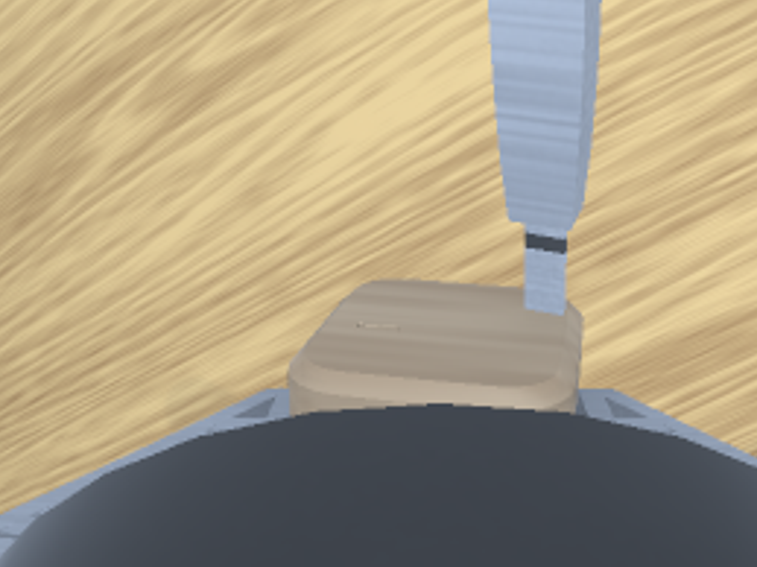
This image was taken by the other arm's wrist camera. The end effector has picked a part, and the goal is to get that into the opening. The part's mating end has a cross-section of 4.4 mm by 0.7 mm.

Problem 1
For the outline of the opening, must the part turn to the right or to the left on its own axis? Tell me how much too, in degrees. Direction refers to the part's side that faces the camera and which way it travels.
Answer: Unclear from this view: somewhere between 19° left and 15° right. I'd look again from closer, or from another side.
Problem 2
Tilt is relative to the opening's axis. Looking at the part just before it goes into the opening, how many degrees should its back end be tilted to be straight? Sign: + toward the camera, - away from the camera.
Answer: -16°
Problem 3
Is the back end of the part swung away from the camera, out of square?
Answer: No
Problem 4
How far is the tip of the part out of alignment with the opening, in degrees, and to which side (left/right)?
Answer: 3 degrees, right
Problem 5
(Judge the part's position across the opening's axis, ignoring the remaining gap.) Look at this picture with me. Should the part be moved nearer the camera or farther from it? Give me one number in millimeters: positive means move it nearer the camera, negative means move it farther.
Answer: +4.1 mm
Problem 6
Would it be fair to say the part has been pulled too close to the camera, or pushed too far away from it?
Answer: pushed
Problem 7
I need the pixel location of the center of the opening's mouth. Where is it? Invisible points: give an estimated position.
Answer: (377, 327)
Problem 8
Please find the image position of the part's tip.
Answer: (544, 310)
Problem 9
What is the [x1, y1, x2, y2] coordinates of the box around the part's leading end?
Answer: [524, 305, 564, 315]
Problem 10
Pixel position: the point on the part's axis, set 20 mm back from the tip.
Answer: (546, 149)
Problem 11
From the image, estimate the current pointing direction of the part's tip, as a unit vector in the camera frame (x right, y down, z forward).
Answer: [0.06, 0.83, 0.56]
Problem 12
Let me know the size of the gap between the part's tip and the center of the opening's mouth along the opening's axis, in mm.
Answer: 0.8
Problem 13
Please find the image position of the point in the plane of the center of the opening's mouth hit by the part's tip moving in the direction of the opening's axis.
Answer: (544, 317)
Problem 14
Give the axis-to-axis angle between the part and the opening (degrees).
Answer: 17
